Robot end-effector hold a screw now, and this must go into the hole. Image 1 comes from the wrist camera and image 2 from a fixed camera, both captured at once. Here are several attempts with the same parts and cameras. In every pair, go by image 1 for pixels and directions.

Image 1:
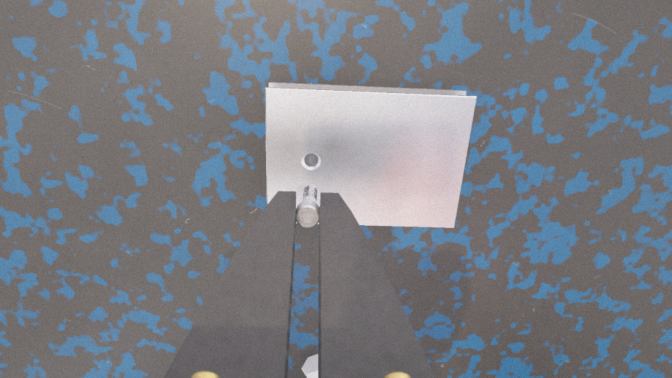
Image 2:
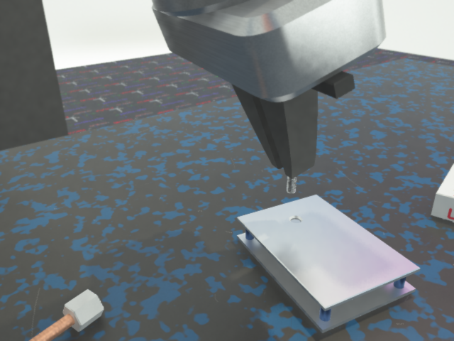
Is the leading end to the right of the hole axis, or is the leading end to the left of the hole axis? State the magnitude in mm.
0.5 mm right

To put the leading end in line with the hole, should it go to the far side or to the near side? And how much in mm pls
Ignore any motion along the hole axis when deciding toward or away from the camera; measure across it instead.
4.6 mm to the near side
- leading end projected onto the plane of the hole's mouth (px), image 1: (311, 171)
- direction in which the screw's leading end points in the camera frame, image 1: [-0.01, -0.35, 0.94]

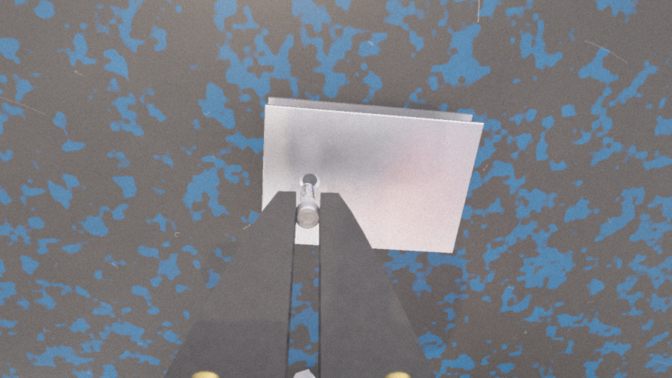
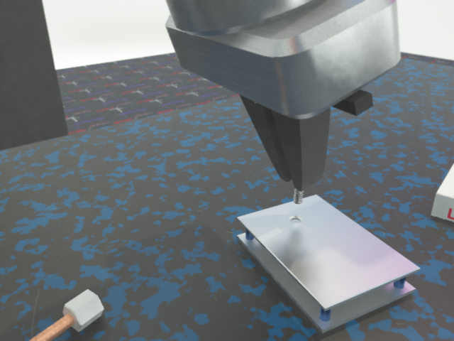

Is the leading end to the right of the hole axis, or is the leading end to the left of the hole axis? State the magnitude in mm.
0.8 mm left

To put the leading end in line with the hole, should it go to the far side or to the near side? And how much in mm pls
1.4 mm to the far side
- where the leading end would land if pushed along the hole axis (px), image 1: (307, 178)
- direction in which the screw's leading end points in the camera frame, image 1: [-0.07, -0.39, 0.92]

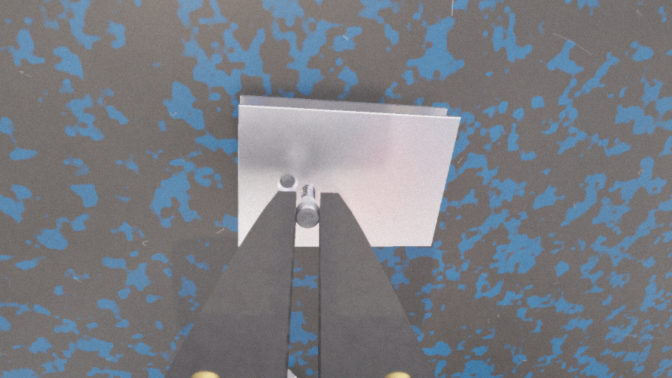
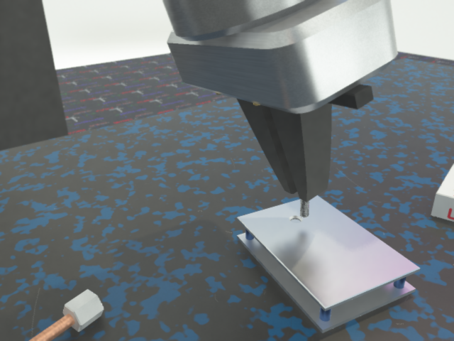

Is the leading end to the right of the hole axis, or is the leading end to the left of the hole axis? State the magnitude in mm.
7.0 mm right

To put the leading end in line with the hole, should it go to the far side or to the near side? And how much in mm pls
1.3 mm to the near side
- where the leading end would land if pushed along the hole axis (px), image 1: (306, 182)
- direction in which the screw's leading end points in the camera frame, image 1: [-0.04, -0.38, 0.92]

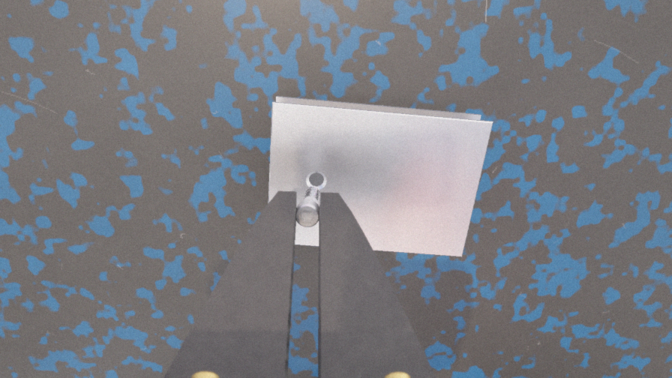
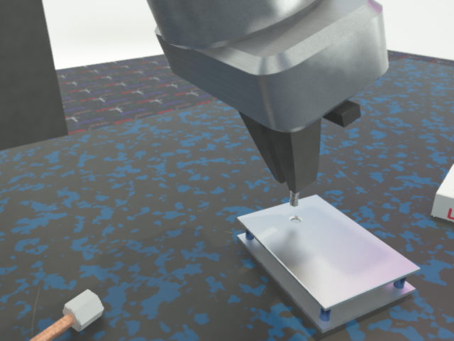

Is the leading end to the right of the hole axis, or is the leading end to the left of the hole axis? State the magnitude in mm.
1.0 mm left

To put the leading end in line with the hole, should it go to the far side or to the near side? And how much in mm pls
1.2 mm to the near side
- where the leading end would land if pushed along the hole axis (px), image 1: (313, 183)
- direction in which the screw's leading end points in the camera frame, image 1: [0.03, -0.31, 0.95]
